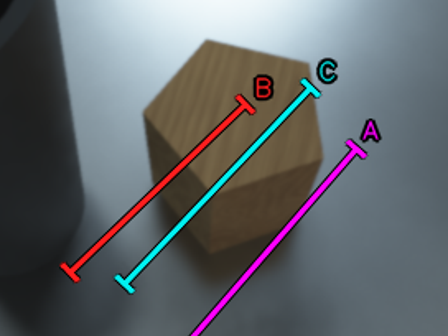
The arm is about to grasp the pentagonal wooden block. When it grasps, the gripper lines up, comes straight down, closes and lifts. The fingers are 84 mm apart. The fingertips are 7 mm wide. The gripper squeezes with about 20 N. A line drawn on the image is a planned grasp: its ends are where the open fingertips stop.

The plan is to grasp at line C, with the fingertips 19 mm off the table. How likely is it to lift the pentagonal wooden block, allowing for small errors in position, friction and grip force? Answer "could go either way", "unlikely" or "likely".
likely
